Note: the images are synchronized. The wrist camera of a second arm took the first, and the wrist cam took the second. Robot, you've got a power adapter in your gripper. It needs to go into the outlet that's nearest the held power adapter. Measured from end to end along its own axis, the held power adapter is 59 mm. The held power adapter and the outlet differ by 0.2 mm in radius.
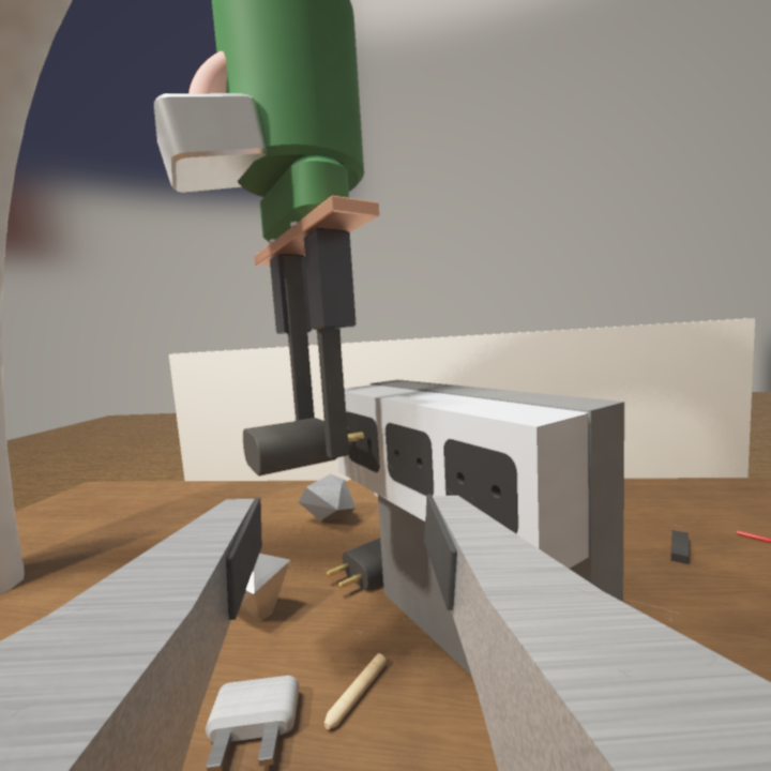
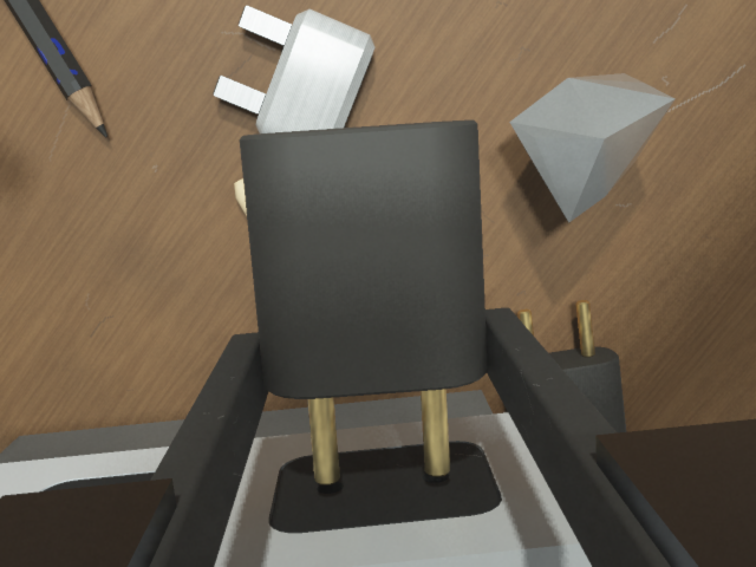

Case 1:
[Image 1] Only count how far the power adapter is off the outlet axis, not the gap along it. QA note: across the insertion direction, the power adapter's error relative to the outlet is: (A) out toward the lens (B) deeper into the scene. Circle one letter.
A
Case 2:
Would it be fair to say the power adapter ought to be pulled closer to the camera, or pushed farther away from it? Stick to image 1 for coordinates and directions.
pushed
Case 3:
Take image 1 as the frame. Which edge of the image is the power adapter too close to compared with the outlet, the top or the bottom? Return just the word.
top
